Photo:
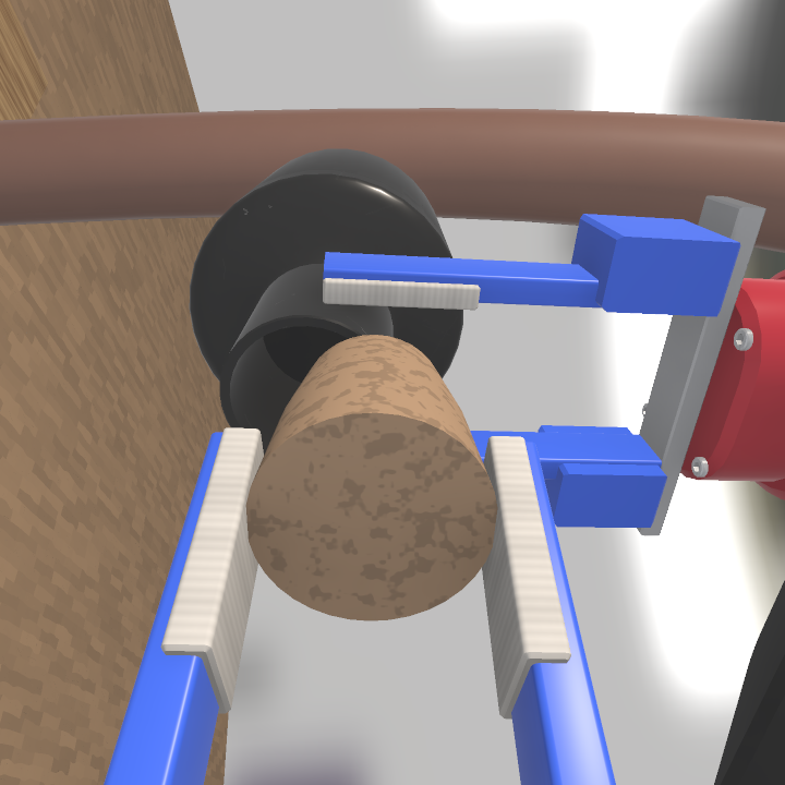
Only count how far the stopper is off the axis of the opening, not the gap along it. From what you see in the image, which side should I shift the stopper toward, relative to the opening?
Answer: The left
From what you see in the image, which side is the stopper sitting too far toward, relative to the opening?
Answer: The right
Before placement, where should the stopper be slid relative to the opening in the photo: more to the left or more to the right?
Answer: It should be slid more to the left.
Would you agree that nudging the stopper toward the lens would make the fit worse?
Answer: Yes
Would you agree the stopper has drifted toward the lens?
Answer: Yes
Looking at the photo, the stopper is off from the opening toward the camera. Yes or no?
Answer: Yes
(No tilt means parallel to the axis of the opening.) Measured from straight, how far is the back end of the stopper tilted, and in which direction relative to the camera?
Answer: 2°, toward the camera
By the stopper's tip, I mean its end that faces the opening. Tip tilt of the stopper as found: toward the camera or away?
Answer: As found, the tip is tilted 2° away from the camera.
